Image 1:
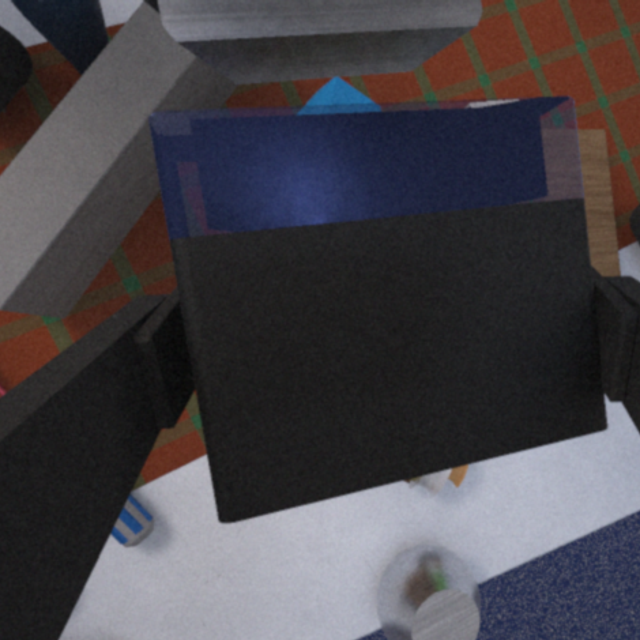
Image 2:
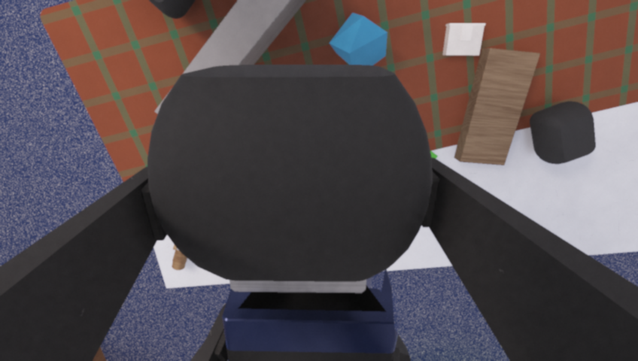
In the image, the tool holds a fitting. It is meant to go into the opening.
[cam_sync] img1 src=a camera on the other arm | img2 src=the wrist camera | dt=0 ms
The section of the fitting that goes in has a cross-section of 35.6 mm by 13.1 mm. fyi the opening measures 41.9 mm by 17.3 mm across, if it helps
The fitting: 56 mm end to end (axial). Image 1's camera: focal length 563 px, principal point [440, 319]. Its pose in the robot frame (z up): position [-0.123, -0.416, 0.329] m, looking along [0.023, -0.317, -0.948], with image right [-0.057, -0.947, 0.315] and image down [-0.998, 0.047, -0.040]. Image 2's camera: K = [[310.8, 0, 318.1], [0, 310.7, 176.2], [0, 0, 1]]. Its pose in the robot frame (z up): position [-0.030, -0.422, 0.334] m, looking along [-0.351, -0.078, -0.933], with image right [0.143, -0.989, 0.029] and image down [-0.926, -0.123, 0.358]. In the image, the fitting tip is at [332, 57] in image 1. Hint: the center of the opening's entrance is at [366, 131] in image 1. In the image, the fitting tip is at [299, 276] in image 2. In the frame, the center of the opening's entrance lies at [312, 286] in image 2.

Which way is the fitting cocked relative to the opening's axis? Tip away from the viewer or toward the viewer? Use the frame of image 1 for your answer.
Toward
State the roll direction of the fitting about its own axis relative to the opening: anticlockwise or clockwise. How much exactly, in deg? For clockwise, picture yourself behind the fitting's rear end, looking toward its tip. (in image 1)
1 degree clockwise
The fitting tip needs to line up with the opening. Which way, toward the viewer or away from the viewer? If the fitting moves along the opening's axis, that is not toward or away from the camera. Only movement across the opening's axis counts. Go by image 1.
Away
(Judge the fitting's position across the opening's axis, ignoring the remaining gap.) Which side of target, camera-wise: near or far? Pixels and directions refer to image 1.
Near.
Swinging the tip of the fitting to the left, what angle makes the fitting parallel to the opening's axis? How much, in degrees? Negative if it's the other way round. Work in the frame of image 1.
3
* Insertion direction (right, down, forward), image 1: [0.13, 0.99, 0.10]
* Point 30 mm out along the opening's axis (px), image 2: [316, 202]
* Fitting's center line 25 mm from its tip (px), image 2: [297, 197]
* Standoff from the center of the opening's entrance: 8.0 mm
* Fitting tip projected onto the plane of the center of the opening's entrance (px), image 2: [299, 296]
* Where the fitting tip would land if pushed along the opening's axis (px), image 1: [341, 124]
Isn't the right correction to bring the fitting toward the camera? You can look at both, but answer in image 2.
No
